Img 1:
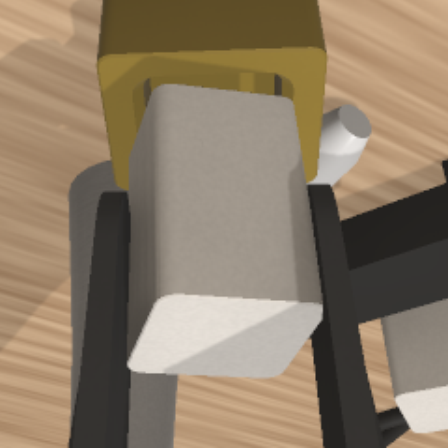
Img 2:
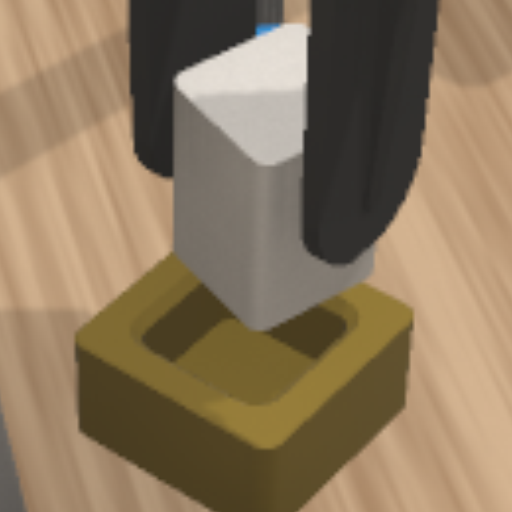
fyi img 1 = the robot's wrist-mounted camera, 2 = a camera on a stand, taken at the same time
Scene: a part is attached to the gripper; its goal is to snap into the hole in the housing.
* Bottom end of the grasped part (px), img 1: (209, 132)
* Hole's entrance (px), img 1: (214, 125)
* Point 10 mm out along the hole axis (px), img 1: (216, 177)
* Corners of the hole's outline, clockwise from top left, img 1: (141, 83), (283, 78), (280, 163), (151, 168)
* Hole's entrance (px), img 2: (244, 323)
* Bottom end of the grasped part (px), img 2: (272, 258)
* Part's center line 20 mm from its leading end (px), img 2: (277, 156)
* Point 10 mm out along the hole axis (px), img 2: (246, 272)
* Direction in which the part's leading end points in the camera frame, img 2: [0.03, 0.67, 0.74]
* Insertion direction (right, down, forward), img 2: [0.03, 0.70, 0.71]
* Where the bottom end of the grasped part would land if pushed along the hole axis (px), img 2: (270, 293)
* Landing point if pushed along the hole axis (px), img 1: (208, 97)
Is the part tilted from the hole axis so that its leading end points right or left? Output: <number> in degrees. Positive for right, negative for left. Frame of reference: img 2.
-0.6
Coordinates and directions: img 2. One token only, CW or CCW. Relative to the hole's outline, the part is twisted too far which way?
CW
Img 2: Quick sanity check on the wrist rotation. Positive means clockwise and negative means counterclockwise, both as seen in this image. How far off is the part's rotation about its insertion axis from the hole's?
16.2°
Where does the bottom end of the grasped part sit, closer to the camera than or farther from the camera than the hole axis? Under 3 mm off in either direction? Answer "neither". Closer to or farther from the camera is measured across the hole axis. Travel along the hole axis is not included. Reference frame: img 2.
Farther
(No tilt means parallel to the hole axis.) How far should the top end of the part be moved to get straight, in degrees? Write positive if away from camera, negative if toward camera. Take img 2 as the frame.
+2.6°
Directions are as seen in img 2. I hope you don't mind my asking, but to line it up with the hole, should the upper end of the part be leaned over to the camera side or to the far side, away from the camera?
Far side
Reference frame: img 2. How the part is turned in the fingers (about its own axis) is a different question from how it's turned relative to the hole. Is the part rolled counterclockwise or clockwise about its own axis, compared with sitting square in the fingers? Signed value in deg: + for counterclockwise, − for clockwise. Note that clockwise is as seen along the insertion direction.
-16.2
